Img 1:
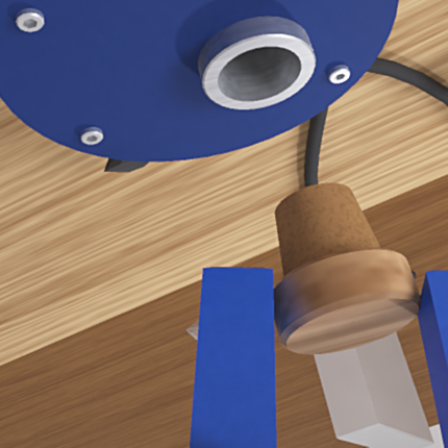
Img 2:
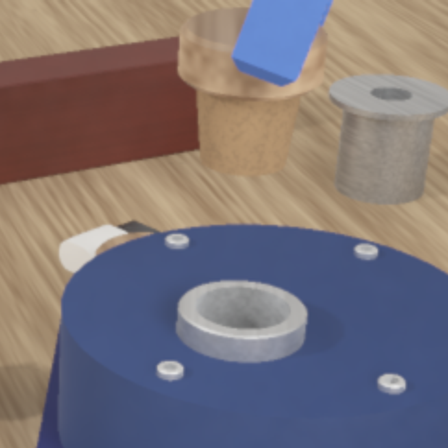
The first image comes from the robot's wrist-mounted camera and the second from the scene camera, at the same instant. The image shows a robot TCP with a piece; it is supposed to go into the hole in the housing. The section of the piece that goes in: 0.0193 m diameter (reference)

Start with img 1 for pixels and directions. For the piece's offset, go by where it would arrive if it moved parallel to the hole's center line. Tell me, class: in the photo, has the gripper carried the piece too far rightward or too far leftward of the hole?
It has carried it too far rightward.
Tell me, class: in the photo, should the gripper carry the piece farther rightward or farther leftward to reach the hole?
It should carry it farther leftward.
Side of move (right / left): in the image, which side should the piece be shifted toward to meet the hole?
Left
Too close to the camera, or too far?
Too far.
